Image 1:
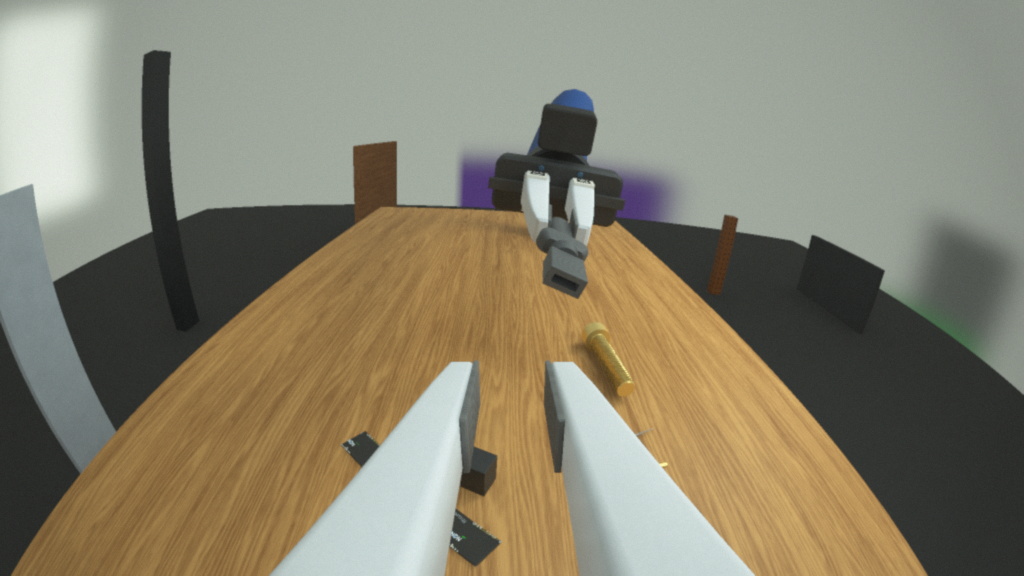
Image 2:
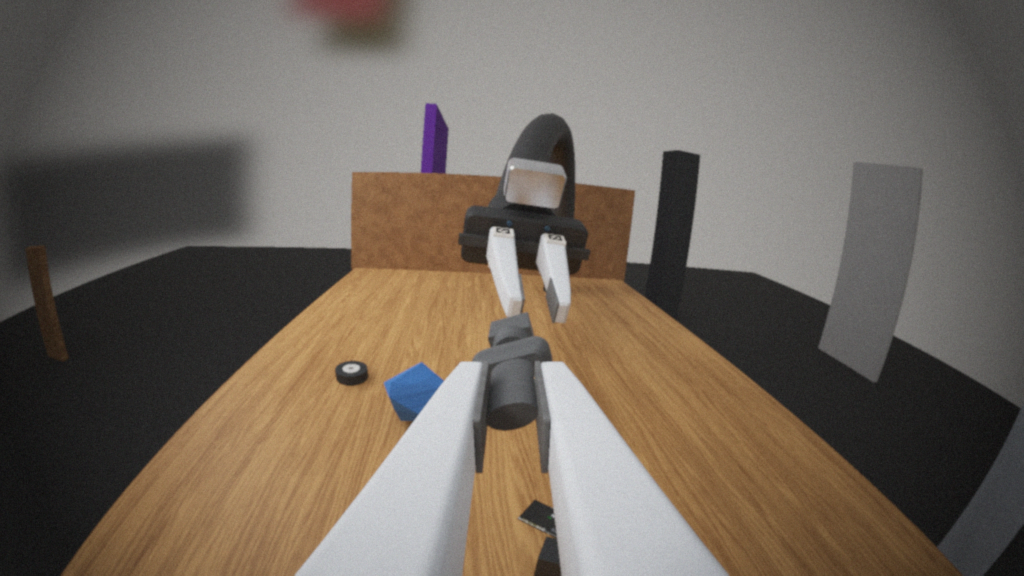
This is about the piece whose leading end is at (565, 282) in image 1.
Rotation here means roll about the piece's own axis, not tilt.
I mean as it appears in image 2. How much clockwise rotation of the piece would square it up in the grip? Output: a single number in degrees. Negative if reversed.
16
